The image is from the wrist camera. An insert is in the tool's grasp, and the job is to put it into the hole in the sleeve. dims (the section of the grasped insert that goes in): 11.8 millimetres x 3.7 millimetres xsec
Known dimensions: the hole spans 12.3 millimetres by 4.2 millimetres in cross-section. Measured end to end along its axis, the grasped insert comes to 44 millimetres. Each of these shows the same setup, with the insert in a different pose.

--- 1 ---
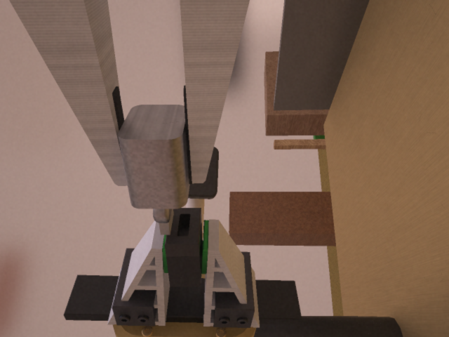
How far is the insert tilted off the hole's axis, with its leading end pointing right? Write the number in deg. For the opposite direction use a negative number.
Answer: 0
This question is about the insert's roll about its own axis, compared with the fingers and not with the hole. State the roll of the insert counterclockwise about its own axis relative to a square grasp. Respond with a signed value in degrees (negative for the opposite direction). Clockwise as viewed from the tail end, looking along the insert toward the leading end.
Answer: -4
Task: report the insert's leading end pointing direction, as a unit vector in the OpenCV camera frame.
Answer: [-0.01, 0.83, 0.56]

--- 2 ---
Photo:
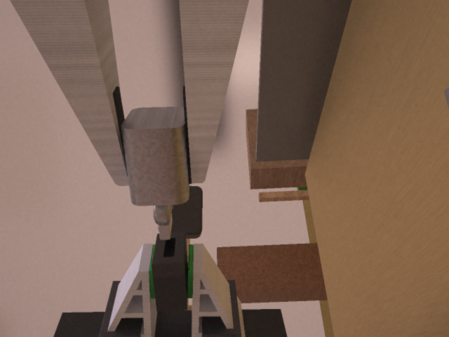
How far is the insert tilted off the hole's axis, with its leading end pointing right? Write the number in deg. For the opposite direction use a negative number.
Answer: 0
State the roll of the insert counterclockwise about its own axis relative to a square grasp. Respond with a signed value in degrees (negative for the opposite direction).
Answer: 0
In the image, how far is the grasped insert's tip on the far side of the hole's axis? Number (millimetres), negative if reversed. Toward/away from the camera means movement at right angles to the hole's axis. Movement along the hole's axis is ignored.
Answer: -5.4
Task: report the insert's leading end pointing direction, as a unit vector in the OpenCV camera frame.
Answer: [0.01, 0.91, 0.42]

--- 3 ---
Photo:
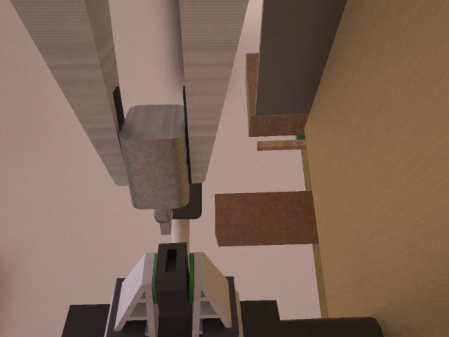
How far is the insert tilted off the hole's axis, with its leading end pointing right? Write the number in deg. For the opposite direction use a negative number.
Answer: 0
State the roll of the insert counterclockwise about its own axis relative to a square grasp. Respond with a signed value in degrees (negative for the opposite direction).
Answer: 0
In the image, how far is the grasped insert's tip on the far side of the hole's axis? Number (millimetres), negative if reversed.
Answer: 0.0
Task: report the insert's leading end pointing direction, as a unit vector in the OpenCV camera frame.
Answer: [-0.01, 0.83, 0.56]

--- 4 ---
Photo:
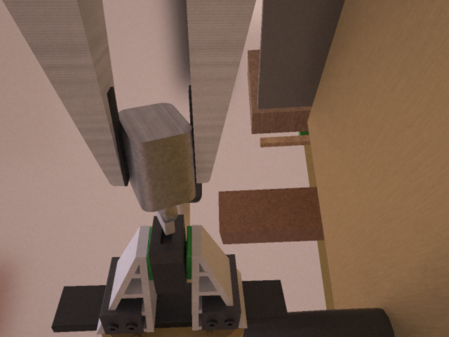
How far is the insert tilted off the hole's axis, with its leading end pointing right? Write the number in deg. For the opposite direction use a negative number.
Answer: -1
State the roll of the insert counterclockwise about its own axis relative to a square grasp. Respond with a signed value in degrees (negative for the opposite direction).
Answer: 22
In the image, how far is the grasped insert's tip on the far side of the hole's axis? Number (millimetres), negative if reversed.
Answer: 0.1
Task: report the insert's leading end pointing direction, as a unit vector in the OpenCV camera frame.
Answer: [-0.01, 0.83, 0.56]

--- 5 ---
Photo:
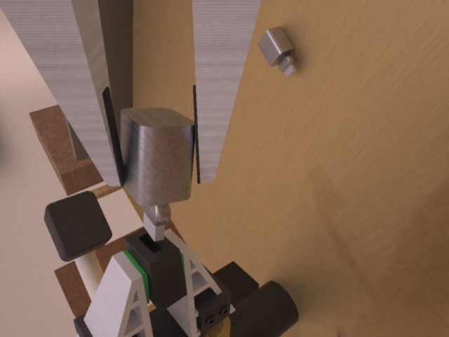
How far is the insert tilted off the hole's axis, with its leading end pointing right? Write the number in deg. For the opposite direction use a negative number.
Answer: -12
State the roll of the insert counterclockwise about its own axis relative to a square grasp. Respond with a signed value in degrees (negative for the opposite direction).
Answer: 28
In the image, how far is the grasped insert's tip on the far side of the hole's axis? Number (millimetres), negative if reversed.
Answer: 0.8
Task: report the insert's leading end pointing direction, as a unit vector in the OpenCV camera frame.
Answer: [-0.11, 0.93, 0.36]

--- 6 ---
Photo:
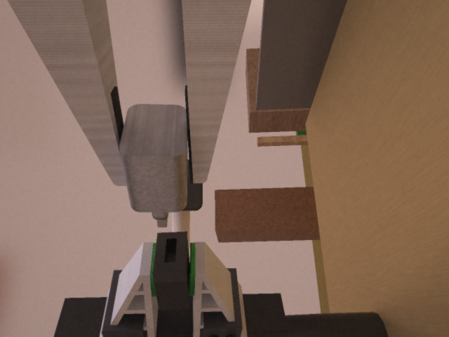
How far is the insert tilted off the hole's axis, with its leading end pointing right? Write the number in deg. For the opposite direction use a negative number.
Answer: -1
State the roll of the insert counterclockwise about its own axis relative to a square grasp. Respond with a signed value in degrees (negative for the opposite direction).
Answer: 0
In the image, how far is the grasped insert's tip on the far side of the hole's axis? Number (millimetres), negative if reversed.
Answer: 8.5
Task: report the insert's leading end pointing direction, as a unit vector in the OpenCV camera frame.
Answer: [-0.07, 0.69, 0.72]

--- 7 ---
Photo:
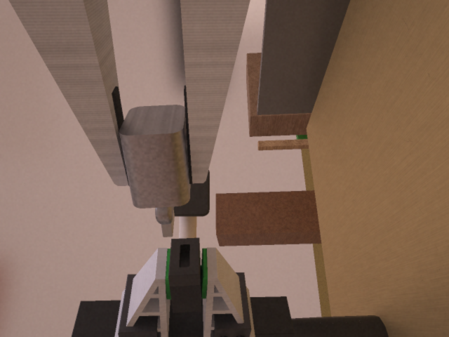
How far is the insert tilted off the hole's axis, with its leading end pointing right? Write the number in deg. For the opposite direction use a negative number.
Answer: 1
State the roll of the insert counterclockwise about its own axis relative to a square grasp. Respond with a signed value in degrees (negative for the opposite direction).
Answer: 0
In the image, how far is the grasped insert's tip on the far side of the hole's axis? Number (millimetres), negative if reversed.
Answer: -1.5
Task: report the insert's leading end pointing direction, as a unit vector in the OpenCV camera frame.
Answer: [0.03, 0.87, 0.50]

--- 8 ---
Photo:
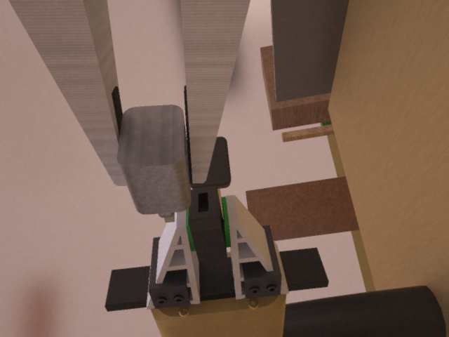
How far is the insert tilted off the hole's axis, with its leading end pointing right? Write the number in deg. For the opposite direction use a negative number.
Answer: -3
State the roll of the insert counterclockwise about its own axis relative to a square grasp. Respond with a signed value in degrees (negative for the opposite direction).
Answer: 2
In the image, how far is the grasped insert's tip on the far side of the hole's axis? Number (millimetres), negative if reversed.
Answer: -2.1
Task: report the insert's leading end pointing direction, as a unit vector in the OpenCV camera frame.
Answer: [0.00, 0.61, 0.79]
